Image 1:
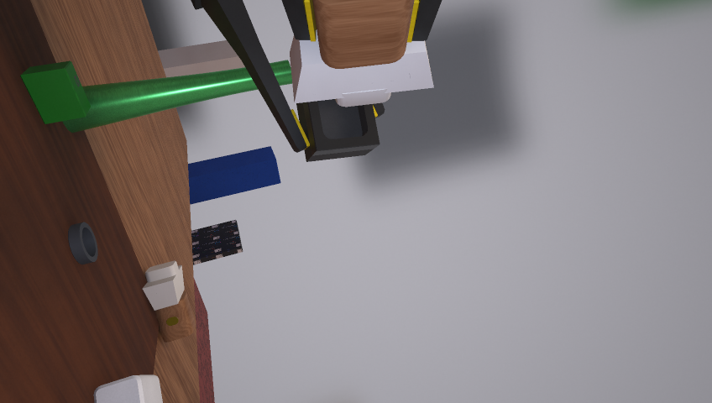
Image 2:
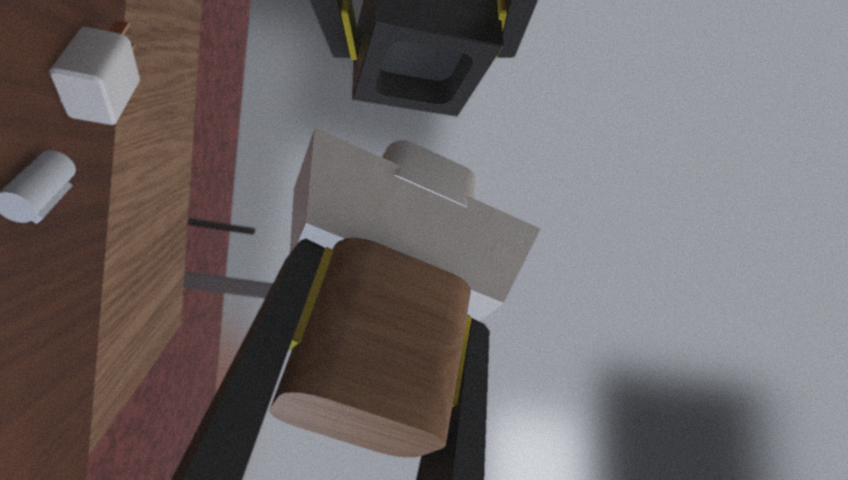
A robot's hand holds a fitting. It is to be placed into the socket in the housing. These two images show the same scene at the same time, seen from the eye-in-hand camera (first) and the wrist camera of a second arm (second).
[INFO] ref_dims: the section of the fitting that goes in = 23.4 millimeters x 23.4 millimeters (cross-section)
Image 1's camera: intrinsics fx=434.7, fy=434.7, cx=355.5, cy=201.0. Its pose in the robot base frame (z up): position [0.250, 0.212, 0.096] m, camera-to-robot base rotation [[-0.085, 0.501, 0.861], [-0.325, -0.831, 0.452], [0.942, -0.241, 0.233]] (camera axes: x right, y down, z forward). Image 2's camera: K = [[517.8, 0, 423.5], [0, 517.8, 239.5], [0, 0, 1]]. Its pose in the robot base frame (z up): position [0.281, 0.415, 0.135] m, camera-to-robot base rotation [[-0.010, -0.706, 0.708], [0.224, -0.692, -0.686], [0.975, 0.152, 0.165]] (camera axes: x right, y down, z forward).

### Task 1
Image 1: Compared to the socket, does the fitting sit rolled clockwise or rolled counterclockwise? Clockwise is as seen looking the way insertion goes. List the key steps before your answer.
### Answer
Across its tip, its midline runs from (334, 84) to (386, 78)
Matched to the socket, that would run from (334, 86) to (386, 76)
So it's rolled about 5° clockwise
Final answer: Clockwise
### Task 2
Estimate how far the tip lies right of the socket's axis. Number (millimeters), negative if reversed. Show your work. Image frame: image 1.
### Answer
Tip at (360, 81), socket at (343, 114)
Gap along the axis ≈ 34.5 mm
Pushed straight in, it lands at (338, 108)
Its miss has a component of 4.6 px left
Scale that way ≈ 1.94 px/mm
Offset = 4.6 / 1.94 = 2.4 mm
Final answer: -2.4
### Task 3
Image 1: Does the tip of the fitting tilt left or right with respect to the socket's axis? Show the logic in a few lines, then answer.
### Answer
Tip at (360, 81)
30 mm back along its center line: (361, 36)
If it were straight, that would be at (387, 48)
The difference has a component of 24.7 px left
At about 2.66 px/mm, that's 24.7 / 2.66 = 9.3 mm
Its tail end leans asin(9.3 / 30) = 18° that way, so its tip points right
Final answer: Right
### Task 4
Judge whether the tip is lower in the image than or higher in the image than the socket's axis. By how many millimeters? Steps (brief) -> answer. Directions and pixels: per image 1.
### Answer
Tip at (360, 81), socket at (343, 114)
Gap along the axis ≈ 34.5 mm
Pushed straight in, it lands at (338, 108)
Its miss has a component of 5.5 px up in the image
Scale that way ≈ 1.93 px/mm
Offset = 5.5 / 1.93 = 2.8 mm
Final answer: Higher, 2.8 mm
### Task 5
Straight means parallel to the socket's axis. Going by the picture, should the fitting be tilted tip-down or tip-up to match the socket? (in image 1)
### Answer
tip-up
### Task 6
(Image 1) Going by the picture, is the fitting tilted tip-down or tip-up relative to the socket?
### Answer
tip-down
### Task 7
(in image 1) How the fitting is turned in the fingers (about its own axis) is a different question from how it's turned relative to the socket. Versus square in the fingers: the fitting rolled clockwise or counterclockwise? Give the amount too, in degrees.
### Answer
Counterclockwise, 8°
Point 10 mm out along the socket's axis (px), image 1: (349, 108)
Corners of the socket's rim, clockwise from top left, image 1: (316, 93), (361, 90), (369, 135), (324, 140)
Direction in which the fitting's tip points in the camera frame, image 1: [0.00, 0.27, 0.96]
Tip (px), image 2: (421, 181)
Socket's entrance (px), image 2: (422, 75)
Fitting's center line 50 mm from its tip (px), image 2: (370, 370)
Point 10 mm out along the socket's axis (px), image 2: (422, 106)
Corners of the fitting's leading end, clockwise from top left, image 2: (396, 134), (481, 174), (442, 220), (366, 188)
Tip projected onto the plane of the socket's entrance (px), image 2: (419, 67)
